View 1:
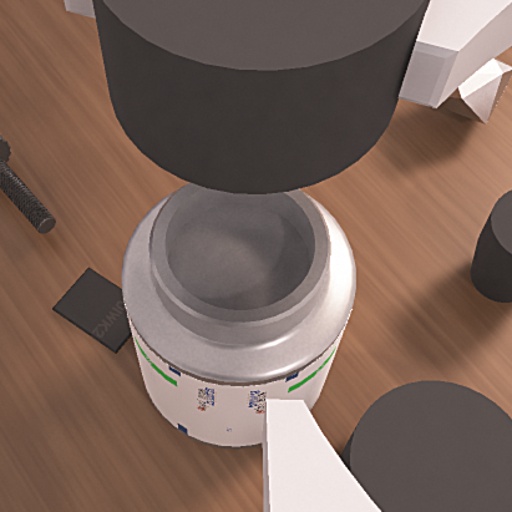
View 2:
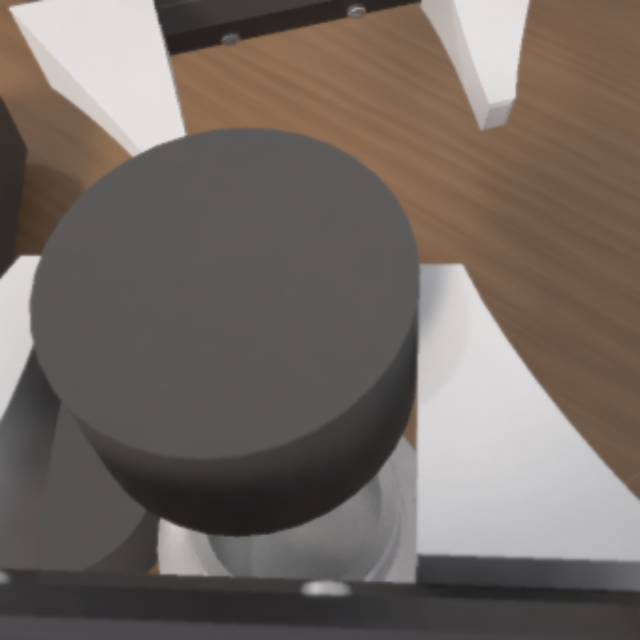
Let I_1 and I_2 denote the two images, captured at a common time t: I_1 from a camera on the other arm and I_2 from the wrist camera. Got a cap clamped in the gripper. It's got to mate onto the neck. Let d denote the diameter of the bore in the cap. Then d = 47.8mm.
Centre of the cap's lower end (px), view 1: (252, 73)
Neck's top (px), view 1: (239, 242)
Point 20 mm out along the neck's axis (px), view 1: (242, 197)
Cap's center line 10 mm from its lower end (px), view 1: (255, 31)
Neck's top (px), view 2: (292, 500)
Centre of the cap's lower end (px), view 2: (253, 371)
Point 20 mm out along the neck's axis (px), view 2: (283, 464)
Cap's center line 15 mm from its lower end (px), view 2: (240, 324)
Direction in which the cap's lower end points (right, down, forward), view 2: [0.02, 0.62, 0.79]
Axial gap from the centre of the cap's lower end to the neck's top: 59.7 mm
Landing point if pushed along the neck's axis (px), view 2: (289, 501)
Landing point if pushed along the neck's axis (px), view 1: (242, 242)
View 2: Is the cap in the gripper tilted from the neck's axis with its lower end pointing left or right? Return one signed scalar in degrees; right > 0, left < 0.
0
